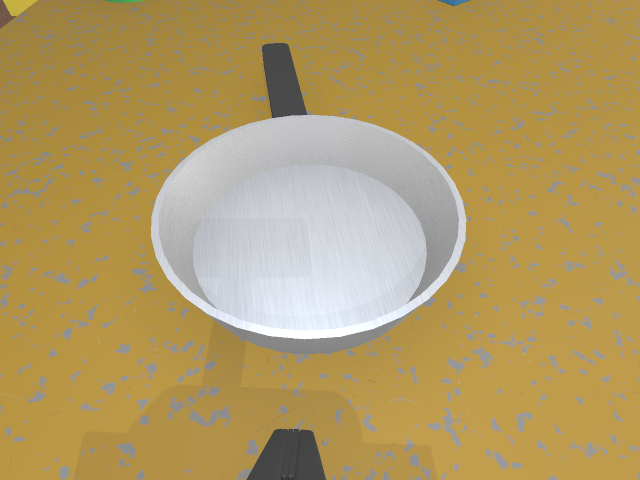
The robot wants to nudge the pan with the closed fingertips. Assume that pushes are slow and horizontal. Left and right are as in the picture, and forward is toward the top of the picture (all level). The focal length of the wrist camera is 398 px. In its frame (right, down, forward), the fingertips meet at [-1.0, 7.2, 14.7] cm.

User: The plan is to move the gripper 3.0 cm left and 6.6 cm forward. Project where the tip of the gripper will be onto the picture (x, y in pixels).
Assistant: [237, 285]

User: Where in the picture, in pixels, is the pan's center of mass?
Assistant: [307, 216]

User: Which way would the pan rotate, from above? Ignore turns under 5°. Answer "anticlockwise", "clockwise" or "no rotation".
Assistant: clockwise

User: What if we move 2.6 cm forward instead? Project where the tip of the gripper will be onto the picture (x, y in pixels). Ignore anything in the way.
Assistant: [296, 365]
